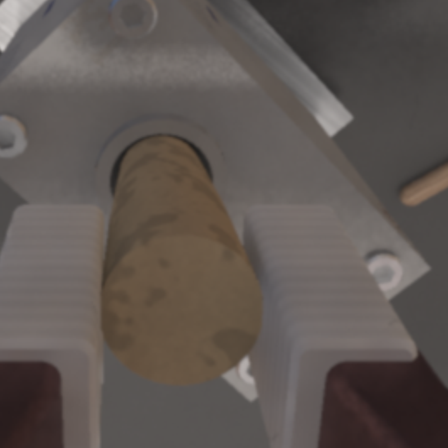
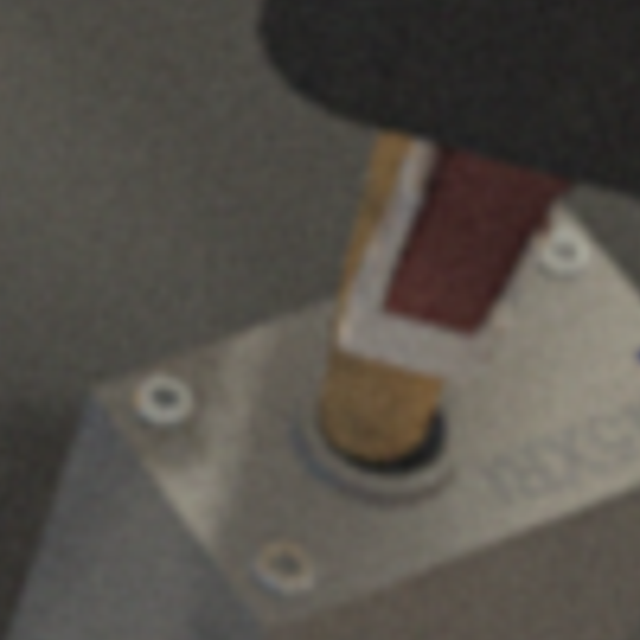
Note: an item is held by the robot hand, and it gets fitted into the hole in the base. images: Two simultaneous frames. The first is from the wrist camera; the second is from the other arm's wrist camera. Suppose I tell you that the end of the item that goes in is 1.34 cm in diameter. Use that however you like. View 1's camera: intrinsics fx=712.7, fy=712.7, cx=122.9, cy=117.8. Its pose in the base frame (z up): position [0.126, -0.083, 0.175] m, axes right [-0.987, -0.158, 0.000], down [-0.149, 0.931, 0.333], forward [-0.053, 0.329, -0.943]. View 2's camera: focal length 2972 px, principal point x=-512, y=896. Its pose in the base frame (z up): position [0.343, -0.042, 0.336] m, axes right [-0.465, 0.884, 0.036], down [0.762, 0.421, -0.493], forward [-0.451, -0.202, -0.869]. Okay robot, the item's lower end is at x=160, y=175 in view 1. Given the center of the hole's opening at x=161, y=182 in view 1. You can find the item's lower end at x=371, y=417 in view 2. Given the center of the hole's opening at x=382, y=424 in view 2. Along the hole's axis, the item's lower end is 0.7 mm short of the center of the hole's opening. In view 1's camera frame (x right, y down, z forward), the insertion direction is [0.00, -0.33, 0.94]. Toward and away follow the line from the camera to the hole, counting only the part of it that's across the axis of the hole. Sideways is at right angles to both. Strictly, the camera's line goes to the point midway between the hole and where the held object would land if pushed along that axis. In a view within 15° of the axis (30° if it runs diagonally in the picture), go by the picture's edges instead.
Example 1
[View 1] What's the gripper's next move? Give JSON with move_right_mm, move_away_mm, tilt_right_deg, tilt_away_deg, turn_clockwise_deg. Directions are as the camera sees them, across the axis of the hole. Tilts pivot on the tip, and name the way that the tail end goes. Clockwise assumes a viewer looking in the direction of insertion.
{"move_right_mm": 0.0, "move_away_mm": 1.3, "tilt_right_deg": -1, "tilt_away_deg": 6, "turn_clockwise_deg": 0}
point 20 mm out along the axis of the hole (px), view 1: x=170, y=256
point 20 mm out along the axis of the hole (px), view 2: x=440, y=300
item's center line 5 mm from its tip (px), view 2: x=380, y=386
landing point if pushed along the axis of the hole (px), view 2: x=369, y=421
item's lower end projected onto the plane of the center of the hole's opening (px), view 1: x=160, y=173
